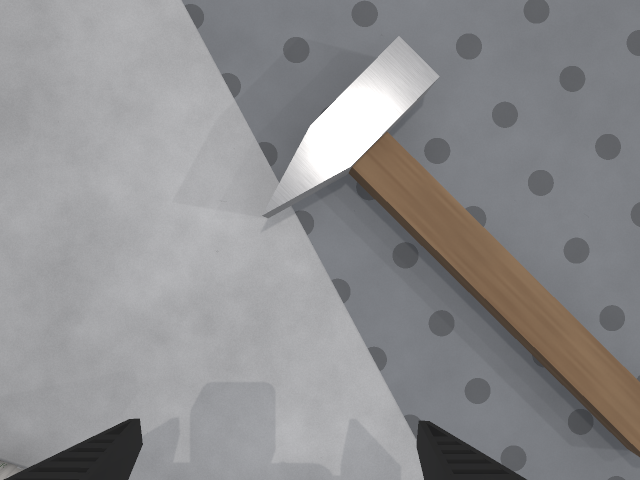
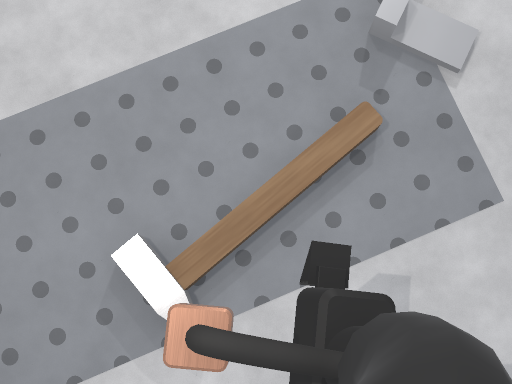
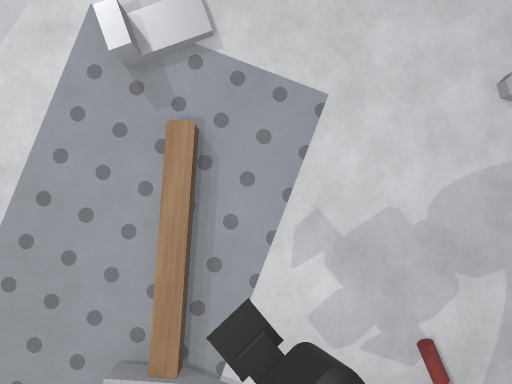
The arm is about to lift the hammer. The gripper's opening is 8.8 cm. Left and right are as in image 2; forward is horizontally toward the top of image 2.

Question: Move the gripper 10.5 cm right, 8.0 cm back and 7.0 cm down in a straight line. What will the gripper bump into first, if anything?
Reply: Nothing
